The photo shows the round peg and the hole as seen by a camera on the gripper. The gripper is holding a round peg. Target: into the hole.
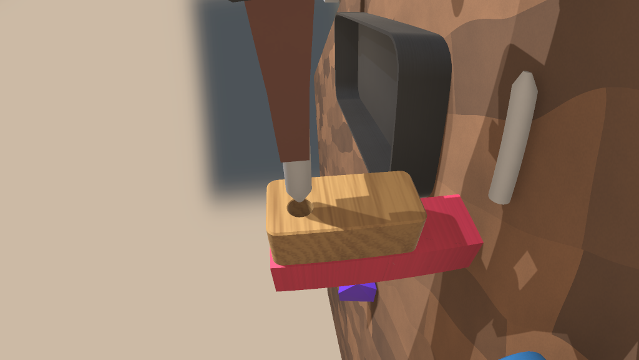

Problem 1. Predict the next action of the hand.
It's lined up and straight, so slide it straight in.
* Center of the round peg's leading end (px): (299,199)
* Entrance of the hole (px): (300,207)
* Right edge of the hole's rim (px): (312,206)
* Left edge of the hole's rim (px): (287,208)
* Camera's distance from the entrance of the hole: 13.2 cm
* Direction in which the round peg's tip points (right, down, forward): [0.01, 0.73, 0.68]
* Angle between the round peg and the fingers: 0.6°
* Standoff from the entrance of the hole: 4.8 mm
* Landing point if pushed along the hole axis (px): (300,207)
